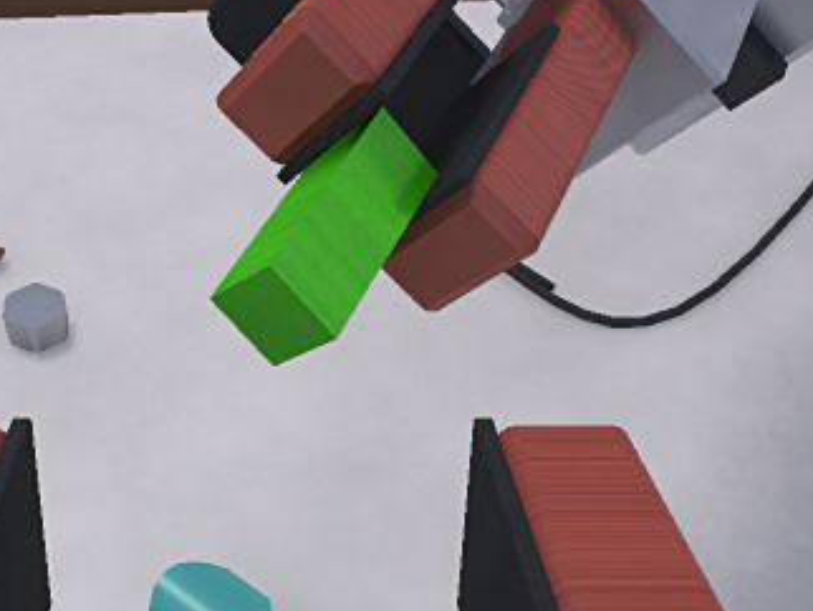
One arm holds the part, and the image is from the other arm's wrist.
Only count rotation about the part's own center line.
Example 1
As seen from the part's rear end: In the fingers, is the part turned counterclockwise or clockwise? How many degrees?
6° counterclockwise
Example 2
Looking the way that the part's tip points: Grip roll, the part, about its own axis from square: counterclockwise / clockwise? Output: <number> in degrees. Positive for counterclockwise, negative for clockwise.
6
